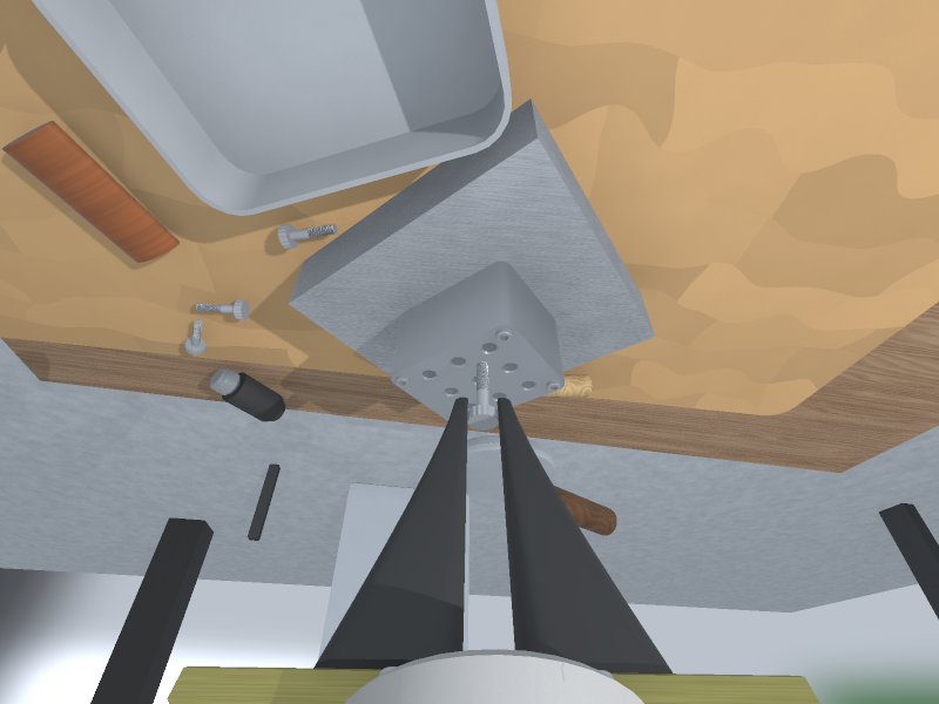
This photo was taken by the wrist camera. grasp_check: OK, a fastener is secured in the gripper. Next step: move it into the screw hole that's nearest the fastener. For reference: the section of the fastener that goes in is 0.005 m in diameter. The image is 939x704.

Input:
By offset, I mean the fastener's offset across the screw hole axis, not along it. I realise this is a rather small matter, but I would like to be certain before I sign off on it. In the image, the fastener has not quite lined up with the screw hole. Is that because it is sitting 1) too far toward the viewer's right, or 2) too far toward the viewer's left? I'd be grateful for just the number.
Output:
2
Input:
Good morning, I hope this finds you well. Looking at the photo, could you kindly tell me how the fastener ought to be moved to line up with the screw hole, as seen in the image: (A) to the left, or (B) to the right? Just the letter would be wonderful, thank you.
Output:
B
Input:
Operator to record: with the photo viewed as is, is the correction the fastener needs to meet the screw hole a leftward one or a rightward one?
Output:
Rightward
